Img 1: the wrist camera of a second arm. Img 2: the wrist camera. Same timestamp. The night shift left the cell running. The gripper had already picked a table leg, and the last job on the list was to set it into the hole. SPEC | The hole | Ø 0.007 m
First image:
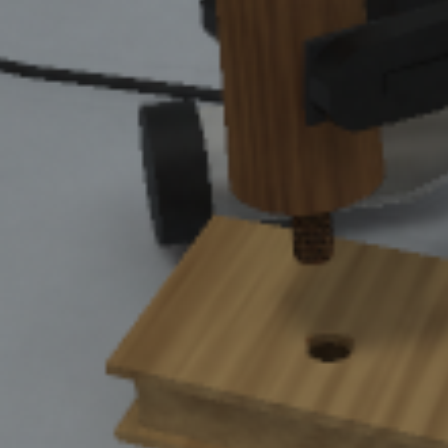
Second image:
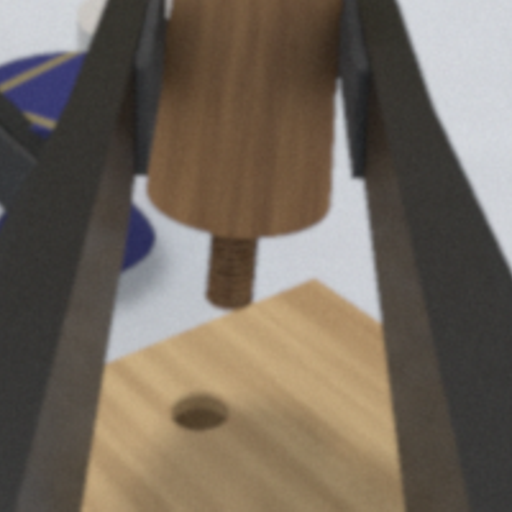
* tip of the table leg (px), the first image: (314, 255)
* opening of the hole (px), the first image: (329, 345)
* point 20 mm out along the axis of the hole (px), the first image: (329, 234)
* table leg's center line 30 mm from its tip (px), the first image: (296, 66)
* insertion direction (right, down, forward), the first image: [0.03, 0.77, 0.64]
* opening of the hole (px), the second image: (200, 410)
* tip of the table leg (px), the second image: (229, 299)
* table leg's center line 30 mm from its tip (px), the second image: (251, 58)
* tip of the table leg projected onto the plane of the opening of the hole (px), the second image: (227, 408)
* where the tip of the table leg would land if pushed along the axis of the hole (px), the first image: (314, 335)

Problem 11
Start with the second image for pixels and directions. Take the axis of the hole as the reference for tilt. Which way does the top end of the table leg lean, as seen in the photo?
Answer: Right

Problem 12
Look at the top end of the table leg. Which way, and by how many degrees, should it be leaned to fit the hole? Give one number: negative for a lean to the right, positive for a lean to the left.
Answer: +4°

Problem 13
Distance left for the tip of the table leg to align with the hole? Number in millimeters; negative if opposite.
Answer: 3.3

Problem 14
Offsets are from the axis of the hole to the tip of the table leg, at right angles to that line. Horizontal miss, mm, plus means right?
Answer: 3.3 mm

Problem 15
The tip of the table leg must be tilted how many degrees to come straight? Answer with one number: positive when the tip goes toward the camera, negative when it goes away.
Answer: -2°

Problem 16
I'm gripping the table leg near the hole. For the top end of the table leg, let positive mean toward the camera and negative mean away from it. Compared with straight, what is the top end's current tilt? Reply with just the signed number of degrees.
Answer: -2

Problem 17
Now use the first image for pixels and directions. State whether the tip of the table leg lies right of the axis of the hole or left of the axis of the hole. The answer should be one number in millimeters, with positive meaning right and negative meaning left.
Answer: -2.1

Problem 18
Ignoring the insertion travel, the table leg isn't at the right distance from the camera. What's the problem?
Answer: It's too far from the camera.

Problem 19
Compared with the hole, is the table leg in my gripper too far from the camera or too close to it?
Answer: It's too far from the camera.
